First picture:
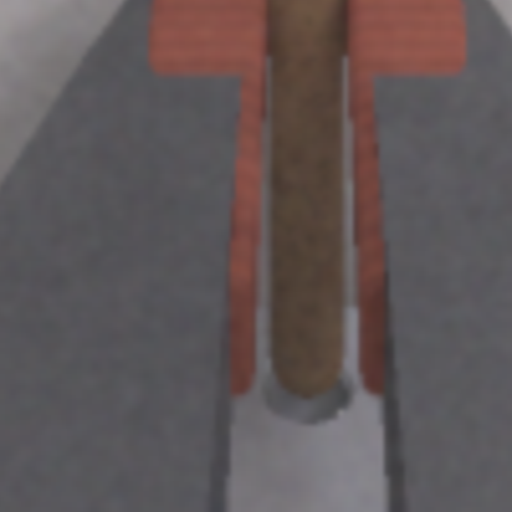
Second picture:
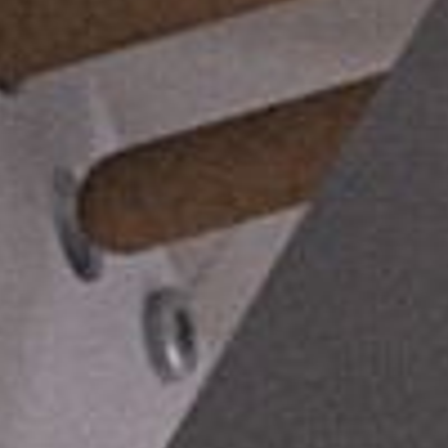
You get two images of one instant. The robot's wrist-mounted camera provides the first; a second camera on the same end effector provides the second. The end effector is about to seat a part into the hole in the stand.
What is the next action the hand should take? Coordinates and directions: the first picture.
It's lined up and straight, so push it straight in.
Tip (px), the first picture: (307, 387)
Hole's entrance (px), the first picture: (308, 389)
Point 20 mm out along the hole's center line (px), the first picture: (309, 149)
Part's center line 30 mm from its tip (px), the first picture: (307, 22)
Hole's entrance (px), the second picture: (79, 217)
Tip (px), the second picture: (81, 215)
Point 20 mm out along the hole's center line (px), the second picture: (427, 115)
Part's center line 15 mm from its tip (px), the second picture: (341, 138)
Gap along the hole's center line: 0.2 mm
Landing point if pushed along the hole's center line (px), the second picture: (78, 216)
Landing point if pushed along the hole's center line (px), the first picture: (307, 389)
